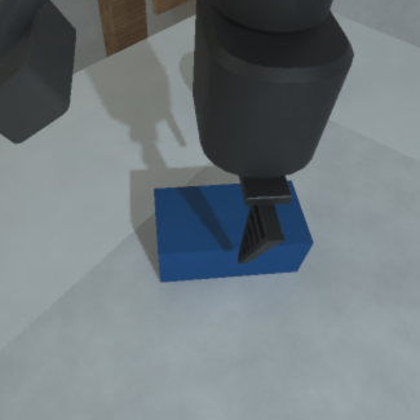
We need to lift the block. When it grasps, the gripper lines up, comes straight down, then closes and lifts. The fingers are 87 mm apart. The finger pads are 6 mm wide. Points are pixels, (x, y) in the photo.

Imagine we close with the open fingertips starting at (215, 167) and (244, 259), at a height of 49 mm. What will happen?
The fingers miss it, and close on air.
